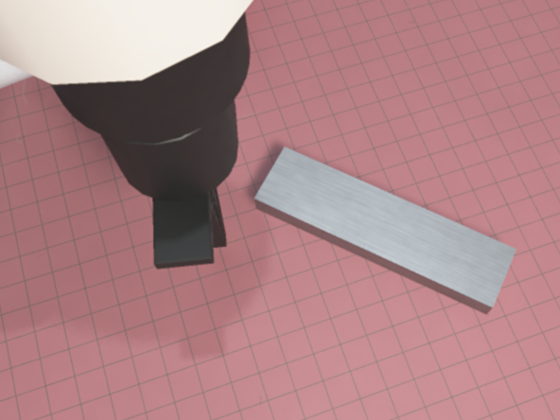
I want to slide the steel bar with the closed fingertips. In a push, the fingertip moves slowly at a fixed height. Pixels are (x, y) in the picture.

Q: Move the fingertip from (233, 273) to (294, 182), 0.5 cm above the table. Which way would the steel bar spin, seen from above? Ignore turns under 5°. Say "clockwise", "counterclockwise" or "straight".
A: clockwise
